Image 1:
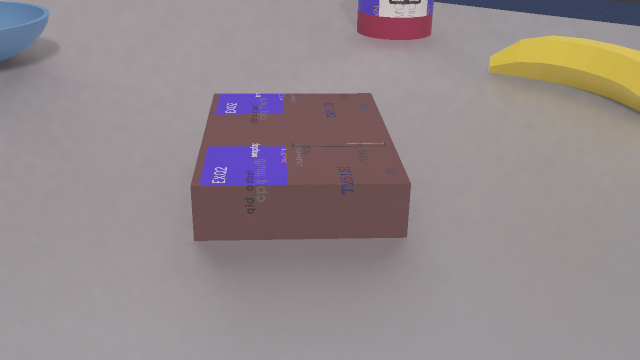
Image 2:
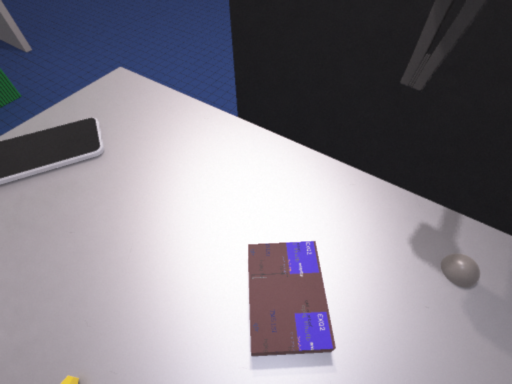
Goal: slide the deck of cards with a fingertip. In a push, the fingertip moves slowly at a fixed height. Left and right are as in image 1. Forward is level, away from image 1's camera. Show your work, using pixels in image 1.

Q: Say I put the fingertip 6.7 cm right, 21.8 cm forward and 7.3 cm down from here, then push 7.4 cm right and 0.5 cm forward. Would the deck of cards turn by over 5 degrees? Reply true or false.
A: Center of mass: (296, 155)
Path: (108, 134) to (302, 133)
Looking along the push, its line passes 2.0 cm left of the center of mass.
Pushing on the left turns it clockwise.
Answer: true
